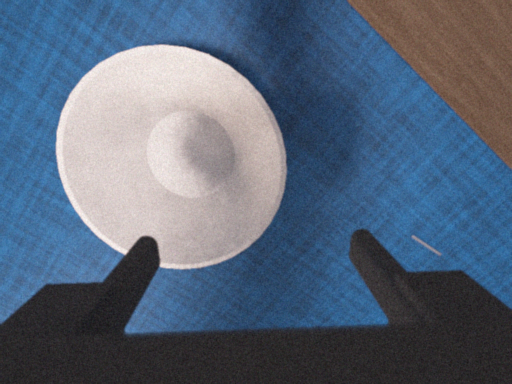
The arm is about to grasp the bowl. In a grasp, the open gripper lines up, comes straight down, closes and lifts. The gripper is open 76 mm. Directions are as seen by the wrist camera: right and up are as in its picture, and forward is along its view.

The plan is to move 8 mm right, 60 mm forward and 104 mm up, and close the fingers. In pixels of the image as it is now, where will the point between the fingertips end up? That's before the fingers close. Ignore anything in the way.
[267, 62]

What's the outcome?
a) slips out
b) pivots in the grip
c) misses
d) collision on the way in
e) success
d
